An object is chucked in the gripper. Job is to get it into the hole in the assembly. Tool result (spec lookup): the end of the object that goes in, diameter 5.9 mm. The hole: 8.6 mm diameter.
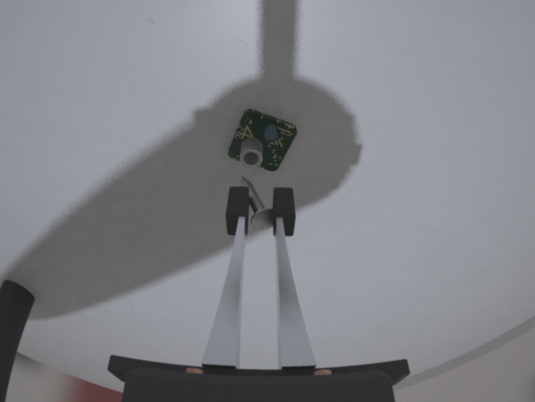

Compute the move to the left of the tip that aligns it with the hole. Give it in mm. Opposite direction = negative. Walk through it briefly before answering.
Tip at (242, 176), hole at (251, 159)
Gap along the axis ≈ 9.8 mm
Pushed straight in, it lands at (243, 165)
Its miss has a component of 7.1 px to the left
Scale that way ≈ 1.78 px/mm
Offset = 7.1 / 1.78 = 4.0 mm
Answer: -4.0
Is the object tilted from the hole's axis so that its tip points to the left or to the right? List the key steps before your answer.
Tip at (242, 176)
30 mm back along its center line: (260, 212)
If it were straight, that would be at (238, 216)
The difference has a component of 21.6 px to the right
At about 2.13 px/mm, that's 21.6 / 2.13 = 10.1 mm
Its back end leans asin(10.1 / 30) = 20° that way, so its tip points to the left
Answer: Left
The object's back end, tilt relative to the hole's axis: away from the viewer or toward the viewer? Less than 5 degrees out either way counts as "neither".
neither
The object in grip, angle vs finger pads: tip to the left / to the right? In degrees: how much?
Left, 20 degrees
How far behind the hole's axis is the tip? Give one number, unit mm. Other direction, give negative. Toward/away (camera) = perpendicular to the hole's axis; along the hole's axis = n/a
5.0
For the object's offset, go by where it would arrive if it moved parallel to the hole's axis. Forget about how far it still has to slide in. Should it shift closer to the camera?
Yes
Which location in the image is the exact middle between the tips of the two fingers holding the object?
(261, 197)
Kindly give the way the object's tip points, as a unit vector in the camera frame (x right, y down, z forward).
[-0.35, -0.62, 0.70]
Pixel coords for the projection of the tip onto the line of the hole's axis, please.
(250, 170)
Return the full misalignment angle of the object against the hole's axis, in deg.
20 degrees
